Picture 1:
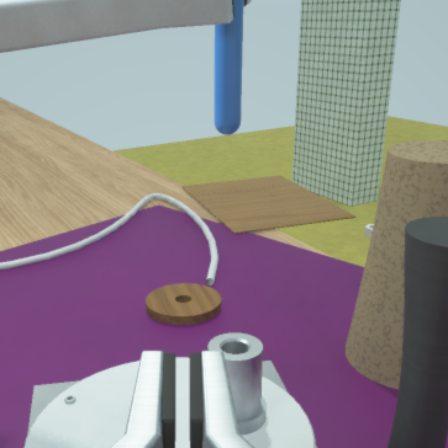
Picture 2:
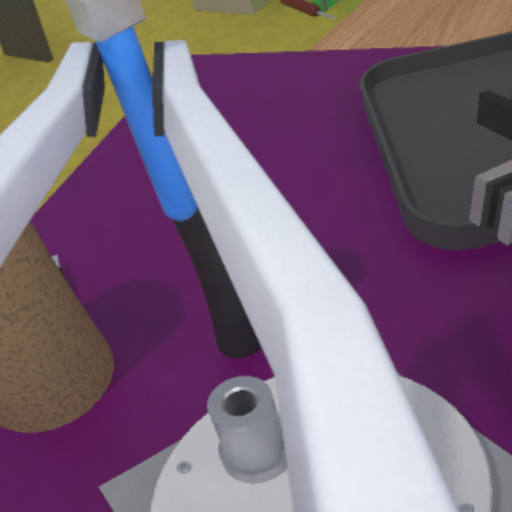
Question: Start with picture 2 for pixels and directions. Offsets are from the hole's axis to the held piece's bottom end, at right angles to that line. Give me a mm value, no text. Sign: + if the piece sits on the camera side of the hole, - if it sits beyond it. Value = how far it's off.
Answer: 3
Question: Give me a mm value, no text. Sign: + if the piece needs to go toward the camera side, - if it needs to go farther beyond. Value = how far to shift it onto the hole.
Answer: -3
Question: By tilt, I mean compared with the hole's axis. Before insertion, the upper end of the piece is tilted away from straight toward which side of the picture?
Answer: Left
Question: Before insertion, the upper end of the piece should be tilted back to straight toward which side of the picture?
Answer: Right
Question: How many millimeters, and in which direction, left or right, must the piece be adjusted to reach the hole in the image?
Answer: 1 mm, left
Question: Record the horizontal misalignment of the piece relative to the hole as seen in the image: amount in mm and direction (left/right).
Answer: 1 mm right
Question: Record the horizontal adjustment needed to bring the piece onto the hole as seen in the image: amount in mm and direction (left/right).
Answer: 1 mm left
